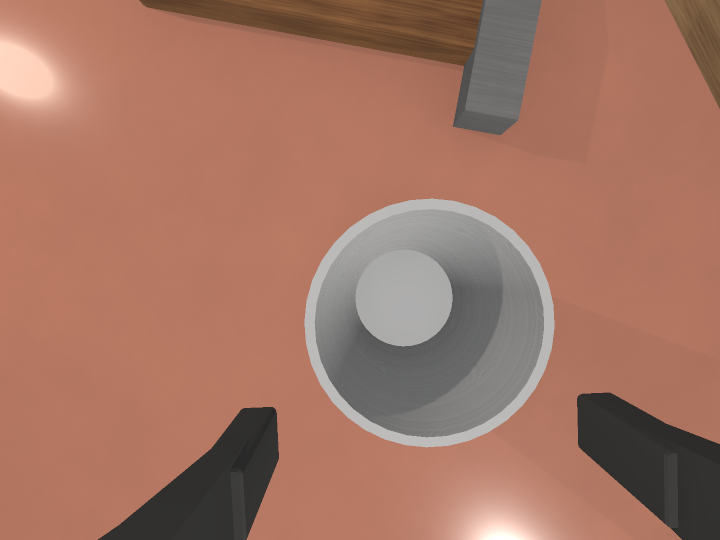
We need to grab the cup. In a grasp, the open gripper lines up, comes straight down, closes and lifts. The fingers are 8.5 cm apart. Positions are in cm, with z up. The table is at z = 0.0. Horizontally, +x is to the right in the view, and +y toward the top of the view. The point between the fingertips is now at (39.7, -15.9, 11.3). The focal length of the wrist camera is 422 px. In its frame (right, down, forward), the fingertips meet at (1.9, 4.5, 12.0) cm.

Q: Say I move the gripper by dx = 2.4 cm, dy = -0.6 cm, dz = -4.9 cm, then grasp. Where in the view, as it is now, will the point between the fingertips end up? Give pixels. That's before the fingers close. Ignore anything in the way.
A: (467, 392)

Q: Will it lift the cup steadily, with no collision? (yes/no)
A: no
